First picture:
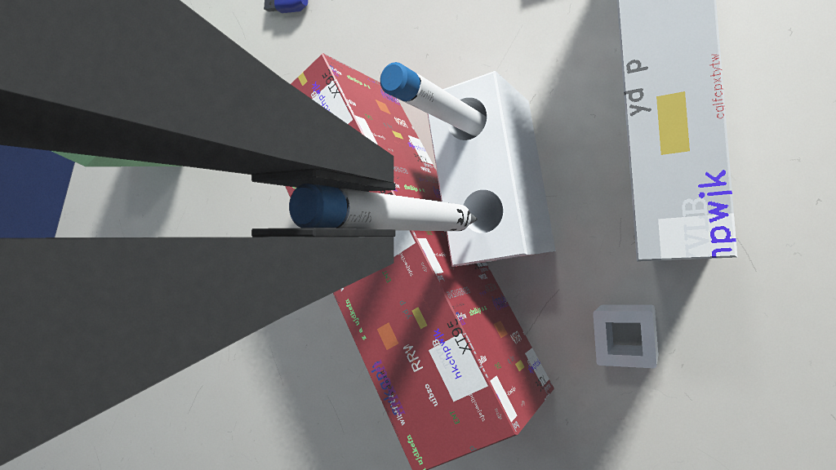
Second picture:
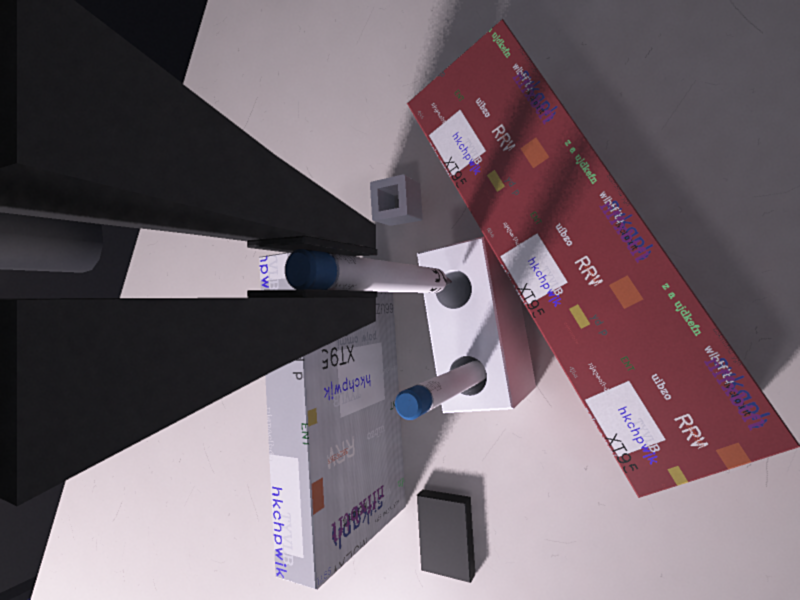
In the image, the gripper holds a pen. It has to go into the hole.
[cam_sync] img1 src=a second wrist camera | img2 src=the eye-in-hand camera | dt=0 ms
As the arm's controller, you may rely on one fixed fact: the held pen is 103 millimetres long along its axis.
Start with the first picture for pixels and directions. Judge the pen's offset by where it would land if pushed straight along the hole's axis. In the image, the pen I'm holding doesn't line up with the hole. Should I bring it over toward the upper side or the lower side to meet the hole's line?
upper

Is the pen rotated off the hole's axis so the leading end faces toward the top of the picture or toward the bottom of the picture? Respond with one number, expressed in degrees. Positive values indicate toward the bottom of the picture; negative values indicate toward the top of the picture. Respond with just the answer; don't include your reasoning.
0

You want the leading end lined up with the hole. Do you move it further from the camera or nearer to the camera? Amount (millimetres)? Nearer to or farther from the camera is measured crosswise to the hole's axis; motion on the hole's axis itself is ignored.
nearer, 0.3 mm
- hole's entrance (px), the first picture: x=482, y=211
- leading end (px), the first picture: x=476, y=219
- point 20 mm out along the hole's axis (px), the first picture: x=463, y=209
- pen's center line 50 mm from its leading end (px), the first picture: x=418, y=214
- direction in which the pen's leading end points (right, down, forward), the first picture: [0.48, 0.00, 0.88]
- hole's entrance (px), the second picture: x=453, y=289
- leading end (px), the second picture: x=451, y=281
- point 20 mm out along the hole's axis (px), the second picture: x=436, y=288
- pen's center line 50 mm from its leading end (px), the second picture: x=399, y=277
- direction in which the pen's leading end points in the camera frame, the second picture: [0.47, 0.00, 0.88]
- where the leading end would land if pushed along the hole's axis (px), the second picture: x=454, y=281
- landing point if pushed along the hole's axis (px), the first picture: x=480, y=219

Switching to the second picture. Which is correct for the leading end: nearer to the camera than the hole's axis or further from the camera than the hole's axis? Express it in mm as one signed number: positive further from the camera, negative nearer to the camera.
-0.5
